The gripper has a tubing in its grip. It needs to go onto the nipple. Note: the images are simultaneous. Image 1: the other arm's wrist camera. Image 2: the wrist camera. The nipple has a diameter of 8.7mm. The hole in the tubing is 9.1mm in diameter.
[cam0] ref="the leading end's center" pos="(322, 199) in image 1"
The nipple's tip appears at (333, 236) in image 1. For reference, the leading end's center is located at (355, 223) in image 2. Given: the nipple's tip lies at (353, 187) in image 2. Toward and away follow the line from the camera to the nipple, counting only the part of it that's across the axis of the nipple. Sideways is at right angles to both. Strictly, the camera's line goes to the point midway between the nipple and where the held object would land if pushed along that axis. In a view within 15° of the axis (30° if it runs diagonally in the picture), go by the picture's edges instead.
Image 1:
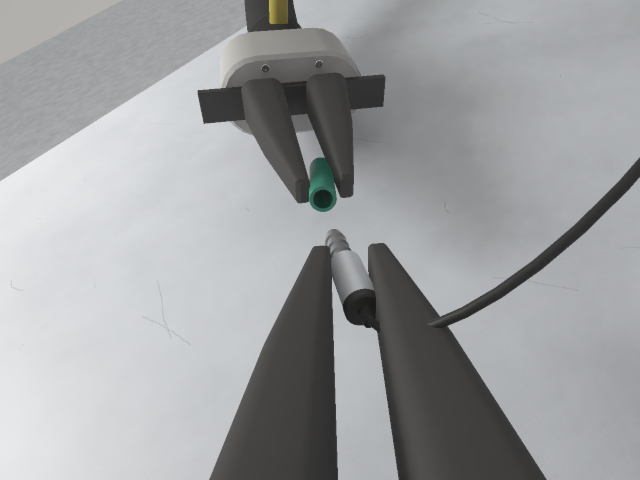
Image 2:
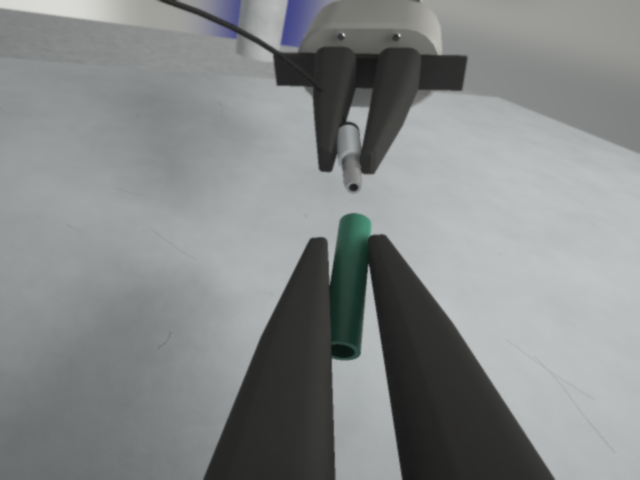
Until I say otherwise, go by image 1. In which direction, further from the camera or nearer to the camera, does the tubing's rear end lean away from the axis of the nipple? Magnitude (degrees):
further, 9.0 deg

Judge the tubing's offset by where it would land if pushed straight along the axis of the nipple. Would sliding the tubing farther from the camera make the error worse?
No

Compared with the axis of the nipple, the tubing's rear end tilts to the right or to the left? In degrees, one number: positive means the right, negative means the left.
+6.4
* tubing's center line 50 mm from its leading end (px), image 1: (321, 170)
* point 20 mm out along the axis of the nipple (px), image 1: (324, 214)
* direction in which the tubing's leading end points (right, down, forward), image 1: [0.03, 0.40, -0.92]
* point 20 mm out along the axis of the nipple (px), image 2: (356, 216)
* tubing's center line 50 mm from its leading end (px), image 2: (341, 339)
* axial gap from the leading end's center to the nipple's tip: 28.3 mm
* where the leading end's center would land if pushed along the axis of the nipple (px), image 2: (350, 181)
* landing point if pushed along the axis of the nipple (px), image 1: (335, 228)

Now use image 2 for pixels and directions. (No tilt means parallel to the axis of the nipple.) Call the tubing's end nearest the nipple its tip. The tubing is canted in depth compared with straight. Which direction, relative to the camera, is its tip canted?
Toward the camera

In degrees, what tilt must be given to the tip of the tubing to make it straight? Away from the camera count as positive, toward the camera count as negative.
+5.8°
